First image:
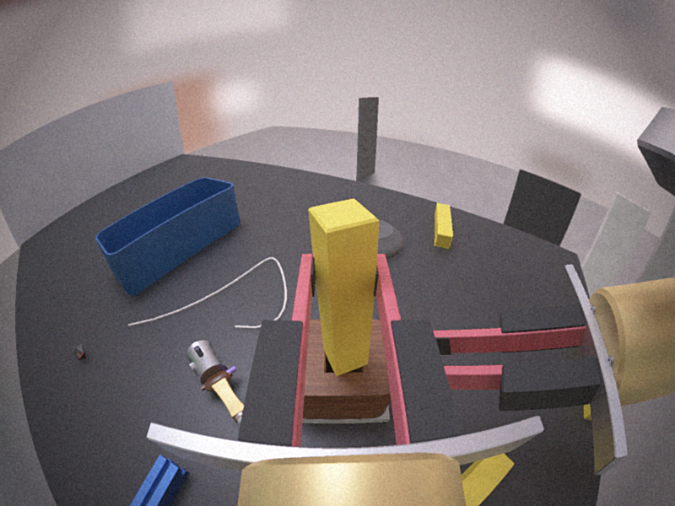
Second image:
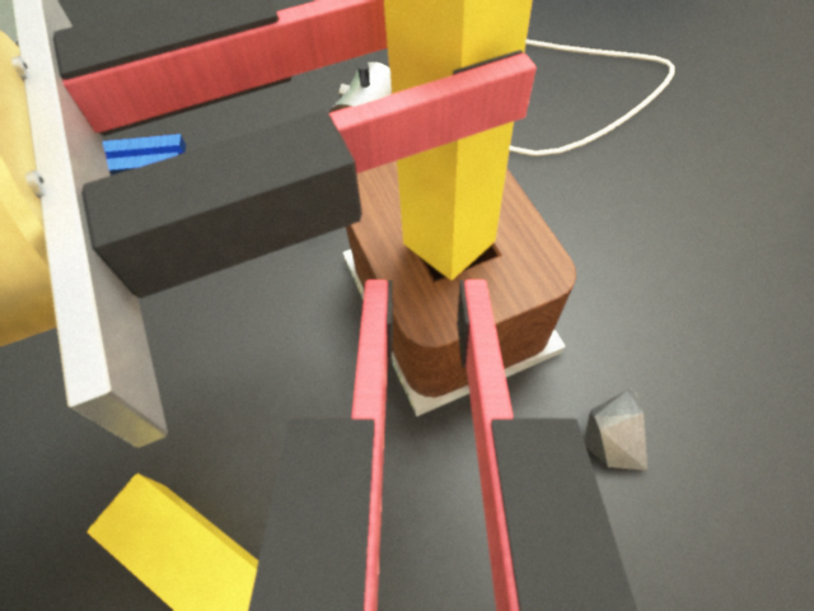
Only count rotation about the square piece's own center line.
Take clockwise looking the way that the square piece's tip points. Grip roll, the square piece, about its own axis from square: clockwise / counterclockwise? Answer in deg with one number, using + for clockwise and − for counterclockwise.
-22
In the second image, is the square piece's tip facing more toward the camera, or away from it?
away
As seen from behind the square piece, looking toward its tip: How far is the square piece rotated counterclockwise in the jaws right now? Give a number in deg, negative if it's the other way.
22
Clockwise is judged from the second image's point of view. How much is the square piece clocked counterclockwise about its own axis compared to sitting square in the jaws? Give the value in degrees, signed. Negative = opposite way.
22
